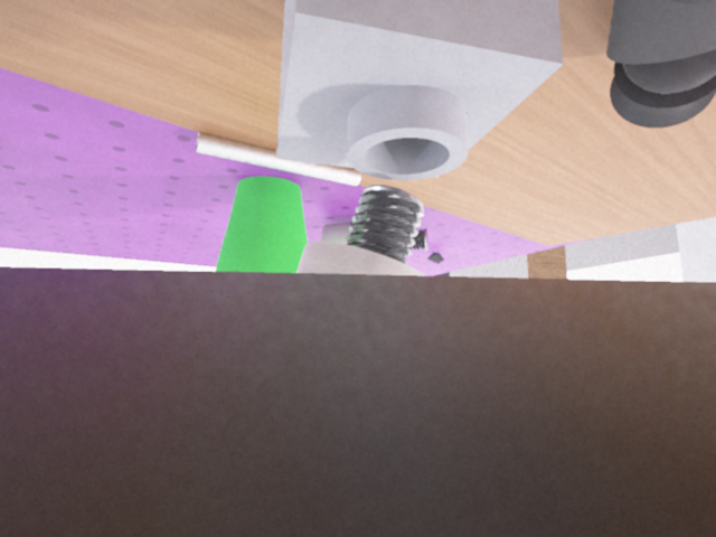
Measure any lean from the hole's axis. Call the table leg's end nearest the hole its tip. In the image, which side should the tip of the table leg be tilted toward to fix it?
Left

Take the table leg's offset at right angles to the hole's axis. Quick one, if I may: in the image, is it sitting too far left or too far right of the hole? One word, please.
left

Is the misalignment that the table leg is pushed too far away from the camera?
Yes

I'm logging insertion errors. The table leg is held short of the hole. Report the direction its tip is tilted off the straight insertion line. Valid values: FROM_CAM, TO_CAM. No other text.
FROM_CAM

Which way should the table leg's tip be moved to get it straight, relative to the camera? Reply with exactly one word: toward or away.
toward

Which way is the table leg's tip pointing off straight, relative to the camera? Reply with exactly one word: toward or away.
away
